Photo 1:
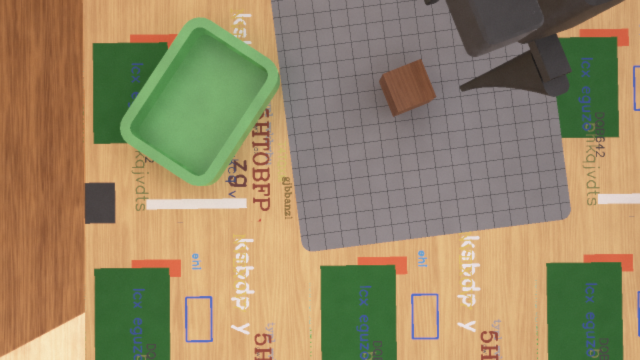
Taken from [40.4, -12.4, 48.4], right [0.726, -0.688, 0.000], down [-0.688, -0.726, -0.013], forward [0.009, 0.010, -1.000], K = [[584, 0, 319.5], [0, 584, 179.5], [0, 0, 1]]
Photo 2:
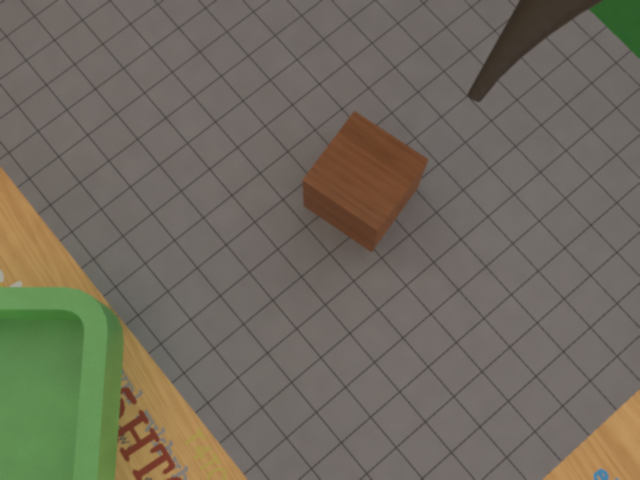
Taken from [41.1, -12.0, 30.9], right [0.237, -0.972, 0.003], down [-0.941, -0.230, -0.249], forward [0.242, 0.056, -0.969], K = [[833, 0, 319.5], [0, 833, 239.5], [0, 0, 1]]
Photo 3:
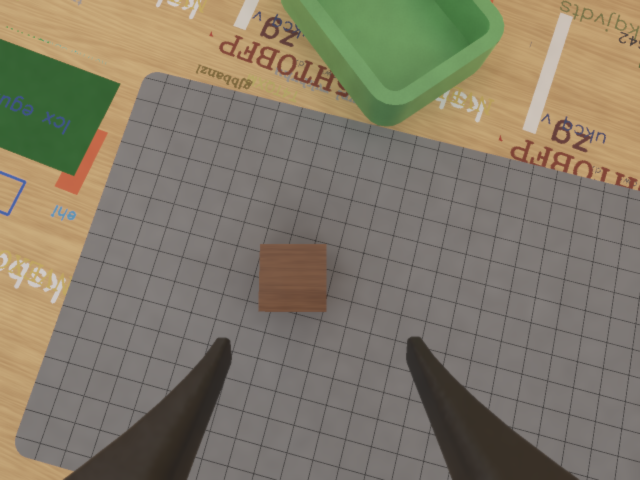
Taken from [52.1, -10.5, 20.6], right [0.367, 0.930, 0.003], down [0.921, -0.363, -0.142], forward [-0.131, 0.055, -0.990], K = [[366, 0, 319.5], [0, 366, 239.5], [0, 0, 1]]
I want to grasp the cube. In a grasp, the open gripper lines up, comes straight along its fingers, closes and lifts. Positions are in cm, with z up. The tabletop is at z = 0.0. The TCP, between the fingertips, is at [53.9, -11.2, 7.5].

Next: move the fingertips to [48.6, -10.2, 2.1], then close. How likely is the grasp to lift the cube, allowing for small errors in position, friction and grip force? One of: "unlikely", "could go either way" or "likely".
could go either way

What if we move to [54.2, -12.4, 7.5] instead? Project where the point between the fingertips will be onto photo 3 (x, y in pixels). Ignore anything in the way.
[289, 370]

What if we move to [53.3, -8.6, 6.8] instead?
[379, 303]

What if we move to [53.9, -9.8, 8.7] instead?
[362, 337]

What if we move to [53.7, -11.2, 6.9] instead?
[317, 343]
